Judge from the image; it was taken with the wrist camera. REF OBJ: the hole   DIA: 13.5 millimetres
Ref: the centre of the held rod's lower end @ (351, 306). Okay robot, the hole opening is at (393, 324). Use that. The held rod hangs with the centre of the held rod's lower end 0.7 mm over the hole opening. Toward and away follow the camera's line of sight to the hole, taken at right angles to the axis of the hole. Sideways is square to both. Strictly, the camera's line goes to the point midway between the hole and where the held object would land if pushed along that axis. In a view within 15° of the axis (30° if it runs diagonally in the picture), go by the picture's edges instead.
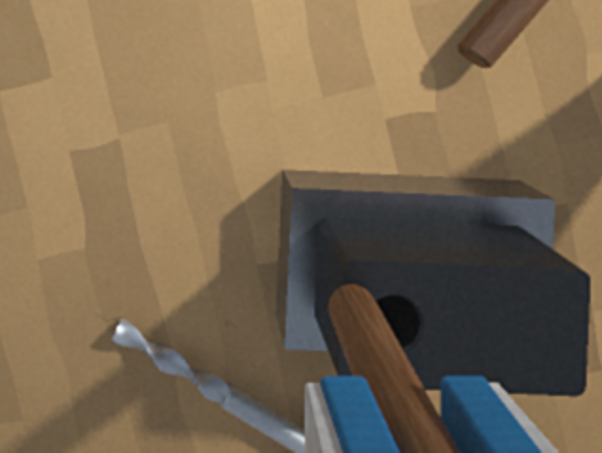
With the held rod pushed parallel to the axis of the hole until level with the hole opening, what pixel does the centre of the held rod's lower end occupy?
(350, 305)

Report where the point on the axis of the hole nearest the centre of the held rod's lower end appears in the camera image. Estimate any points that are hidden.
(395, 326)

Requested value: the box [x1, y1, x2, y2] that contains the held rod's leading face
[331, 286, 370, 326]

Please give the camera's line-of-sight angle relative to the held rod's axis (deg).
29°

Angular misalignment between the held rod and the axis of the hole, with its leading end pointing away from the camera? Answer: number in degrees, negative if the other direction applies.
6

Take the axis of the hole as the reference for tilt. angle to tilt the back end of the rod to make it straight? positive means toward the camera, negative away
-6°

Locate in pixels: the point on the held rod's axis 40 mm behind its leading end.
(411, 435)

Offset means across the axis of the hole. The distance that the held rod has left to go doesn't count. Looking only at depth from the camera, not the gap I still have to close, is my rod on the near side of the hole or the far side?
It's on the near side.

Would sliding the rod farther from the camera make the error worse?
No

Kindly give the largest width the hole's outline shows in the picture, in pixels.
55 px

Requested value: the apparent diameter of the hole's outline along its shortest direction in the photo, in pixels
54 px
